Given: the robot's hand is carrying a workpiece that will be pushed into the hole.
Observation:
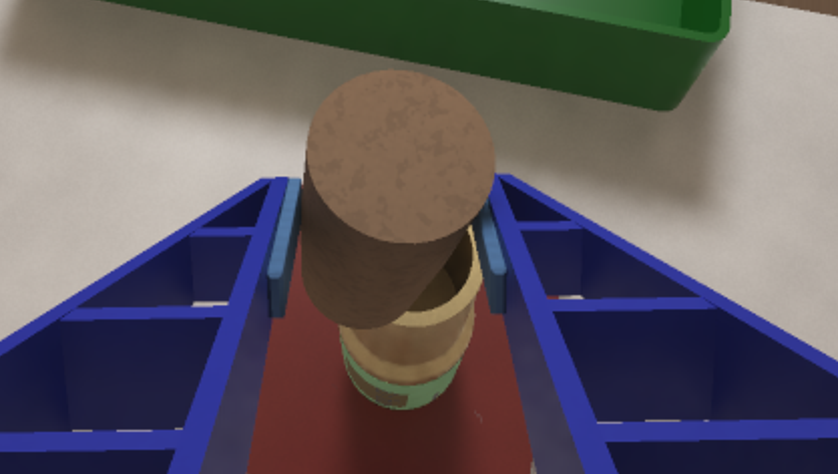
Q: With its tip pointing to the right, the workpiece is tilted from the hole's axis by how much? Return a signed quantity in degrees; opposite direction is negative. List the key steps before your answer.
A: Tip at [361, 268]
30 mm back along its center line: [392, 178]
If it were straight, that would be at [358, 200]
The difference has a component of 34.3 px to the right
At about 8.86 px/mm, that's 34.3 / 8.86 = 3.9 mm
Its tail end leans asin(3.9 / 30) = 7° that way, so its tip points to the left
Answer: -7
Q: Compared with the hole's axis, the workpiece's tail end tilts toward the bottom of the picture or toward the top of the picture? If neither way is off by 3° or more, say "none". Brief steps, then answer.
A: Tip at [361, 268]
30 mm back along its center line: [392, 178]
If it were straight, that would be at [358, 200]
The difference has a component of 24.0 px toward the top of the picture
At about 8.53 px/mm, that's 24.0 / 8.53 = 2.8 mm
Its tail end leans asin(2.8 / 30) = 5° that way, so its tip points toward the bottom of the picture
Answer: Up
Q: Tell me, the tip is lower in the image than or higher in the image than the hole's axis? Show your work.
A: Tip at [361, 268], hole at [414, 251]
Gap along the axis ≈ 25.0 mm
Pushed straight in, it lands at [363, 307]
Its miss has a component of 55.5 px toward the bottom of the picture
Scale that way ≈ 6.13 px/mm
Offset = 55.5 / 6.13 = 9.1 mm
Answer: Lower
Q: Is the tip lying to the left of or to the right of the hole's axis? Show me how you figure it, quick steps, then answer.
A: Tip at [361, 268], hole at [414, 251]
Gap along the axis ≈ 25.0 mm
Pushed straight in, it lands at [363, 307]
Its miss has a component of 50.8 px to the left
Scale that way ≈ 6.08 px/mm
Offset = 50.8 / 6.08 = 8.4 mm
Answer: Left
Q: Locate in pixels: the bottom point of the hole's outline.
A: [415, 312]
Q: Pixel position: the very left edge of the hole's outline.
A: [354, 251]
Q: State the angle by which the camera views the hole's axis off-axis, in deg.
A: 15°
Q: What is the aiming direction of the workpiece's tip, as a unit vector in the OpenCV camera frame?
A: [-0.13, 0.56, 0.82]
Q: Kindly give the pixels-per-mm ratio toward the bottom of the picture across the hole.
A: 6.0
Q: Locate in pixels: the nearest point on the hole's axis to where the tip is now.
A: [420, 205]
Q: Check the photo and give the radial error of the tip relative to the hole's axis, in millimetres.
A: 12.3 mm
